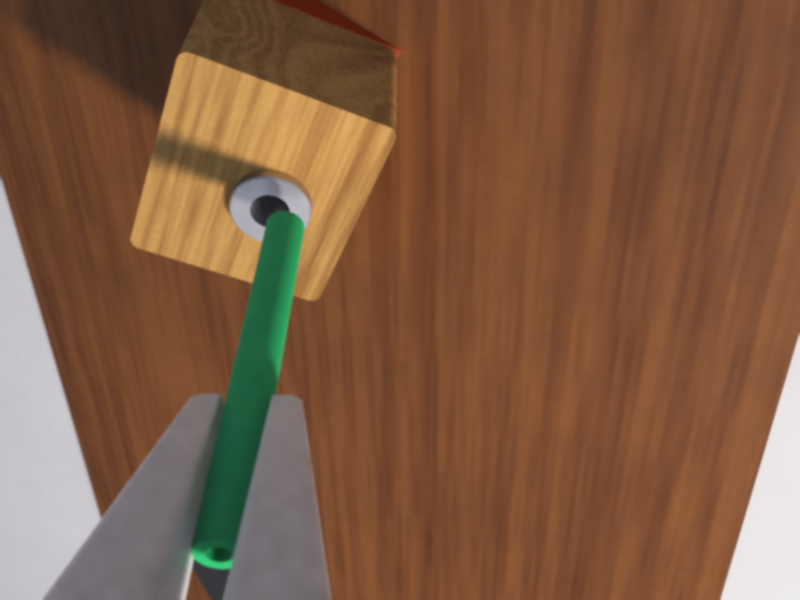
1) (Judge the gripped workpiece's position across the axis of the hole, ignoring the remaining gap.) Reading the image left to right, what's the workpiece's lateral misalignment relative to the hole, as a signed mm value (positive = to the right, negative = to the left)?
+4.2 mm
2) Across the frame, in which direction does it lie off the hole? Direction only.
right
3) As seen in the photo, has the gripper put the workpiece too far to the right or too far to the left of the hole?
It has put it too far to the right.
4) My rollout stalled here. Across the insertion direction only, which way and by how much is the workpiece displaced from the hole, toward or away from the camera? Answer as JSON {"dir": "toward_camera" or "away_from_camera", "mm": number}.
{"dir": "toward_camera", "mm": 4.6}
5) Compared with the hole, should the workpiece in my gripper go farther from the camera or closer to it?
It should go farther from the camera.
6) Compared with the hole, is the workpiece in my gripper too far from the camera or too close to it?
It's too close to the camera.
